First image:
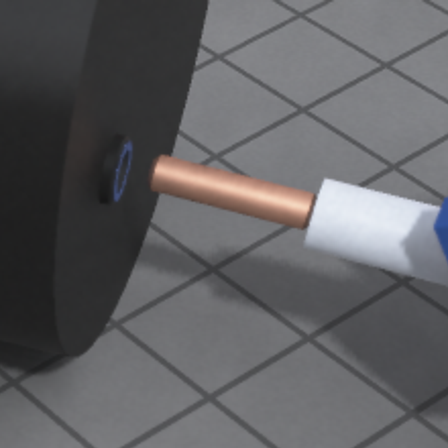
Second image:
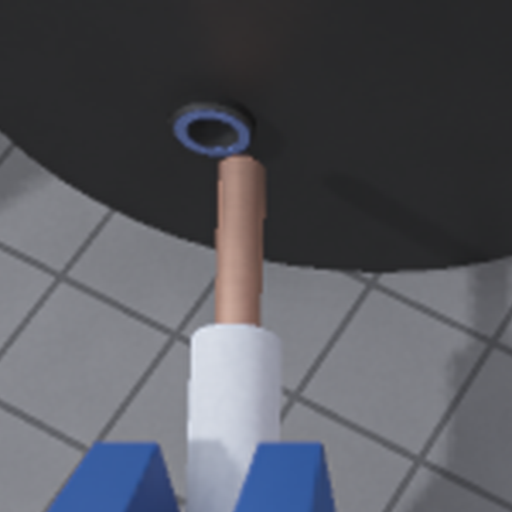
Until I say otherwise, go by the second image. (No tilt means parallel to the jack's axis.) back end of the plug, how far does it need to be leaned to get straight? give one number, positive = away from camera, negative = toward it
-3.3°
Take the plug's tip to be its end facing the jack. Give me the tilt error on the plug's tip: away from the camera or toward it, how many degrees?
Toward the camera, 3.3°
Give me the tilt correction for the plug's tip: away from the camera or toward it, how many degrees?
Away from the camera, 3.3°
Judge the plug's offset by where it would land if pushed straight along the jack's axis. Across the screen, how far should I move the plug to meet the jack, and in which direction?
2.8 mm to the left
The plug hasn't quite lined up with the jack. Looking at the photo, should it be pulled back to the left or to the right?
It should be pulled back to the left.
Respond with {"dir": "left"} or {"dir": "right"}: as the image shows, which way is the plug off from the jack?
{"dir": "right"}
